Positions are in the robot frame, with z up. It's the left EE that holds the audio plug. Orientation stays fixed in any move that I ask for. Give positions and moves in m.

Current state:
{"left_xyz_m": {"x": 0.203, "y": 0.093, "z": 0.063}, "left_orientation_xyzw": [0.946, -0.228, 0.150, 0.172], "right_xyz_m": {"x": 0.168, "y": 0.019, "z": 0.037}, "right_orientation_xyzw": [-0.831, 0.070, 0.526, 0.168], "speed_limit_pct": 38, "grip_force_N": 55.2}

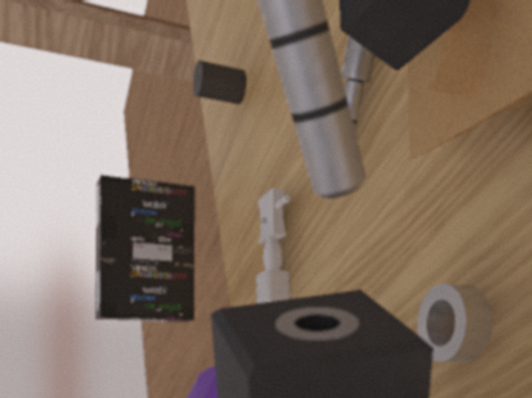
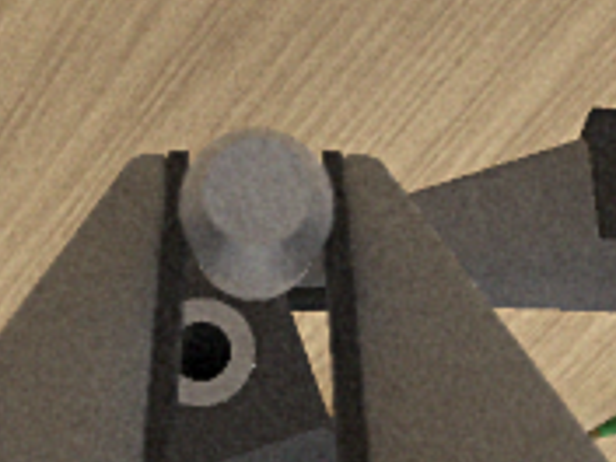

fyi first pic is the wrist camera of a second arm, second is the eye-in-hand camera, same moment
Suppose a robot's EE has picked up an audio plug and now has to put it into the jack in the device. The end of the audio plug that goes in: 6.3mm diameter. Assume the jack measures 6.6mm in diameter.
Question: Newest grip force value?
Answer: 55.2 N

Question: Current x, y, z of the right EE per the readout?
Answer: {"x": 0.168, "y": 0.019, "z": 0.037}
